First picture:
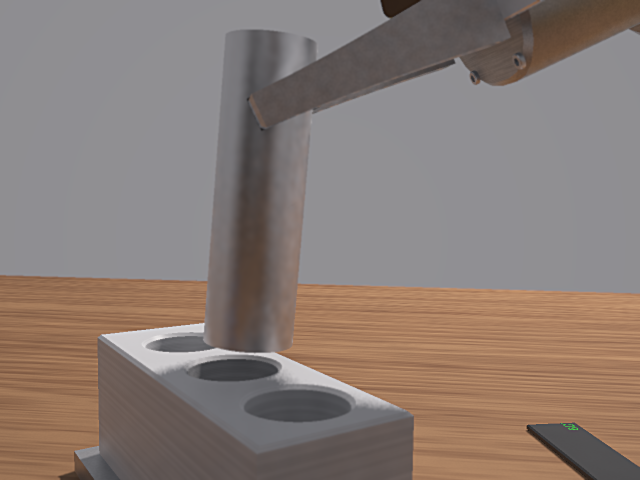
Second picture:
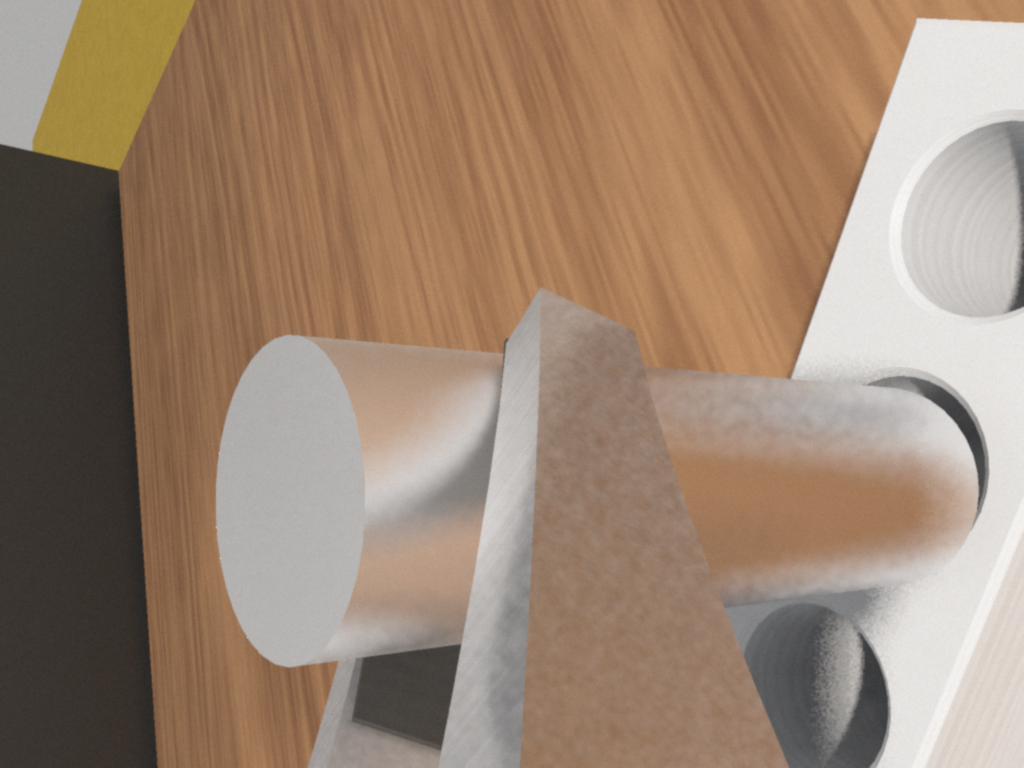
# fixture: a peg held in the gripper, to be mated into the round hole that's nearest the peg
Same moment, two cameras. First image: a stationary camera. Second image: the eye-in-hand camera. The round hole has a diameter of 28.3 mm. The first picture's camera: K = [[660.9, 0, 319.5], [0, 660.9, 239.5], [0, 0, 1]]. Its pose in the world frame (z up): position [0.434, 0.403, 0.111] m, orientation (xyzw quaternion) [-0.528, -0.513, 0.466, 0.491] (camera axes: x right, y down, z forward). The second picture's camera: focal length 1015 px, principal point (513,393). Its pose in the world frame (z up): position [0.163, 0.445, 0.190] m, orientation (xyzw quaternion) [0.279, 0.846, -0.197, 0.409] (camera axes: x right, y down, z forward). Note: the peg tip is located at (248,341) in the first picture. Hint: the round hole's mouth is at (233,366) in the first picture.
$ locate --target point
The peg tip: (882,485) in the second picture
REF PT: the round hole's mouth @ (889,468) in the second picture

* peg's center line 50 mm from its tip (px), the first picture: (260,182)
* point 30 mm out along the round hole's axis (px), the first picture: (233,271)
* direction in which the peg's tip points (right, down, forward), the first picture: [-0.09, 0.99, 0.08]
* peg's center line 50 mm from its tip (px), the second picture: (634,490)
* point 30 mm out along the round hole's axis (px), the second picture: (758,454)
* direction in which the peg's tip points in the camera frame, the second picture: [0.78, 0.04, 0.63]
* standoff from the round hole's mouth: 7.8 mm
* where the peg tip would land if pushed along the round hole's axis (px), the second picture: (913,488)
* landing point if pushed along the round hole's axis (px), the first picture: (248,365)
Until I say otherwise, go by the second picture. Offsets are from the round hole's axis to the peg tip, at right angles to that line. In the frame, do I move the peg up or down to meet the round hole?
up
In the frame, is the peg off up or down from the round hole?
down
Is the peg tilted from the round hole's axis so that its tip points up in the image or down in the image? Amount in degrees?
up, 3.4 degrees
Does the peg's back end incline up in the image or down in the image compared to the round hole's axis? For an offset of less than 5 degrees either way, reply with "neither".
neither
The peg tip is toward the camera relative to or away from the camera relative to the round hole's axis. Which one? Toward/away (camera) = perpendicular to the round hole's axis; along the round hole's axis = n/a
toward
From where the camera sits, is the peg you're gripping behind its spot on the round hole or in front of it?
In front
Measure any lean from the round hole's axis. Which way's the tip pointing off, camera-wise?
Away from the camera.
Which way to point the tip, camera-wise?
Toward the camera.
